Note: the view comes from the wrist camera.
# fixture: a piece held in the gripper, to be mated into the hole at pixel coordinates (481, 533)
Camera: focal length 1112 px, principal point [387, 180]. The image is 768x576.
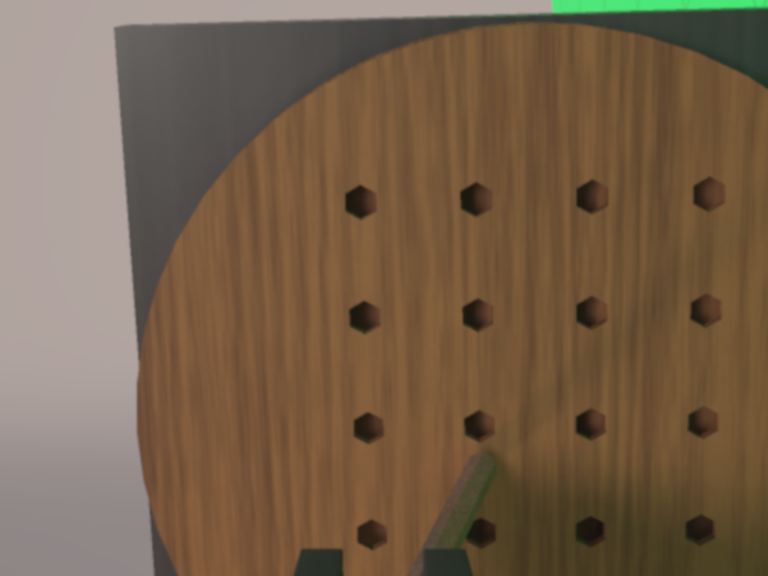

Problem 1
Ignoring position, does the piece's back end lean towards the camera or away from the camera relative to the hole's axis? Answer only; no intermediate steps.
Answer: Away

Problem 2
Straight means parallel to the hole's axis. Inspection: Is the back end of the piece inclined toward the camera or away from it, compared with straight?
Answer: The back end is inclined 3° away from the camera.

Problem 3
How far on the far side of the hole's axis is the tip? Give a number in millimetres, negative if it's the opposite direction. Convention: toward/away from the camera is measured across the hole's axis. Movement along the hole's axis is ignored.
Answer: -11.7

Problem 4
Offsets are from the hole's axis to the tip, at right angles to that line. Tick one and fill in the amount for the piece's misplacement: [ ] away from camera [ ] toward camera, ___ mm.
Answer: Toward camera, 11.7 mm

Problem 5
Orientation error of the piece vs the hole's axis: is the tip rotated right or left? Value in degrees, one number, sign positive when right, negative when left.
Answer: 18

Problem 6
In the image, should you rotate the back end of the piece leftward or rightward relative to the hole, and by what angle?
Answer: Rightward, 18°

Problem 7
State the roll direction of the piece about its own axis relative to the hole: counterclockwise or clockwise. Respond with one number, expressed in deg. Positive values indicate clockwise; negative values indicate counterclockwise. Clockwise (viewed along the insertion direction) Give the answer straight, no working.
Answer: 2

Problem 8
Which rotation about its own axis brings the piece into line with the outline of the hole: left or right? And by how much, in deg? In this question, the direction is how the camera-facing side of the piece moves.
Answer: 2° left

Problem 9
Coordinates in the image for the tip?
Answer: [483, 464]

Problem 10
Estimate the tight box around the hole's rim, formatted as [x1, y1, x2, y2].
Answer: [465, 518, 496, 548]

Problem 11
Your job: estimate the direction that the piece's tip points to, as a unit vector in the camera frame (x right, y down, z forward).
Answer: [0.33, -0.26, 0.91]

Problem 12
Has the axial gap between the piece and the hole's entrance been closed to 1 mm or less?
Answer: Yes

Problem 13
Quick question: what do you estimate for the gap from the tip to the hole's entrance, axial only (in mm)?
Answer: 0.8

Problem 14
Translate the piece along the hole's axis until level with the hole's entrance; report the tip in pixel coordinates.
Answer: [483, 462]

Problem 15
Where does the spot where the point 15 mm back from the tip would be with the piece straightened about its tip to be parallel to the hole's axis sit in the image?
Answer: [490, 511]
